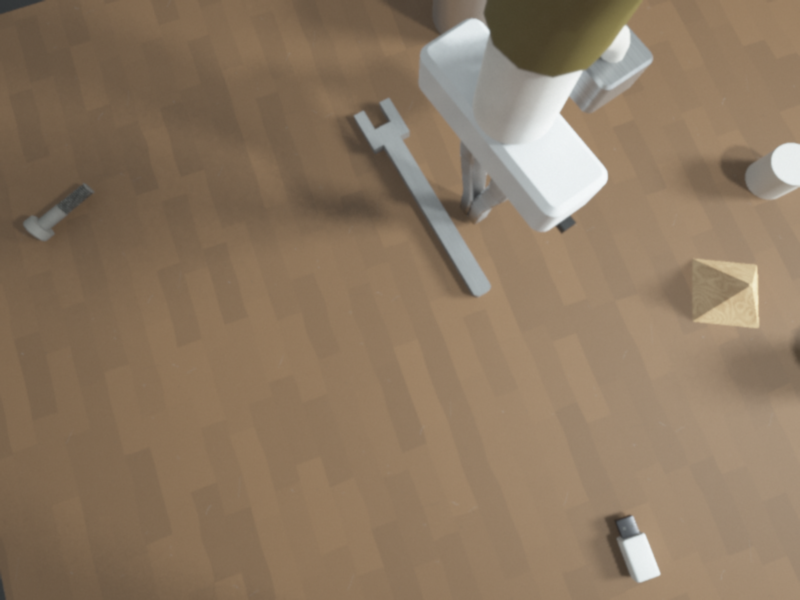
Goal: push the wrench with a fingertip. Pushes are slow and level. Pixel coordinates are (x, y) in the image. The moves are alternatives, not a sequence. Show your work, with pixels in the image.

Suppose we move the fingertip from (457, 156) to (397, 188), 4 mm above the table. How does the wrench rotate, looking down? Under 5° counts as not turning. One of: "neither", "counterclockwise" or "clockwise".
Center of mass: (420, 189)
Looking along the push, its line passes 10 mm right of the center of mass.
Pushing on the right turns it counterclockwise.
Answer: counterclockwise

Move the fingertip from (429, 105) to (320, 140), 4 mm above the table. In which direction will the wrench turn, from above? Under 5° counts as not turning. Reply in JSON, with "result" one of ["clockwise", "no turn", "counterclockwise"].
Center of mass: (420, 189)
Looking along the push, its line passes 64 mm right of the center of mass.
Pushing on the right turns it counterclockwise.
Answer: {"result": "counterclockwise"}

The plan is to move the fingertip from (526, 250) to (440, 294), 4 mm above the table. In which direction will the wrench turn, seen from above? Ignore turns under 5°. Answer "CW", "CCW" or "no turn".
Center of mass: (420, 189)
Looking along the push, its line passes 79 mm left of the center of mass.
Pushing on the left turns it clockwise.
Answer: CW

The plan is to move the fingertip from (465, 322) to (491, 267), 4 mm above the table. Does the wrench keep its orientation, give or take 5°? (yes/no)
Center of mass: (420, 189)
Looking along the push, its line passes 75 mm right of the center of mass.
Pushing on the right turns it counterclockwise.
Answer: no

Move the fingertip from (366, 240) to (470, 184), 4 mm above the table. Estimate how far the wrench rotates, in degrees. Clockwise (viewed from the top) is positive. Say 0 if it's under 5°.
Center of mass: (420, 189)
Looking along the push, its line passes 15 mm right of the center of mass.
Pushing on the right turns it counterclockwise.
Answer: -32

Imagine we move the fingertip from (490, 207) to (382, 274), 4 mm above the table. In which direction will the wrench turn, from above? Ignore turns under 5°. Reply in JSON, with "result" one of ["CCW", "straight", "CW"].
Center of mass: (420, 189)
Looking along the push, its line passes 41 mm left of the center of mass.
Pushing on the left turns it clockwise.
Answer: {"result": "CW"}

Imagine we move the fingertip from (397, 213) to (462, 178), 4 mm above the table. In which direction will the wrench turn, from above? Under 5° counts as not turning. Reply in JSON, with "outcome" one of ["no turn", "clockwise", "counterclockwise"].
Center of mass: (420, 189)
Looking along the push, its line passes 8 mm right of the center of mass.
Pushing on the right turns it counterclockwise.
Answer: {"outcome": "counterclockwise"}

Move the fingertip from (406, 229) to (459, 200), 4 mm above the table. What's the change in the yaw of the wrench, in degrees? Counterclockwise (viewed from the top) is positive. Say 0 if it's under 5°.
Center of mass: (420, 189)
Looking along the push, its line passes 22 mm right of the center of mass.
Pushing on the right turns it counterclockwise.
Answer: 25
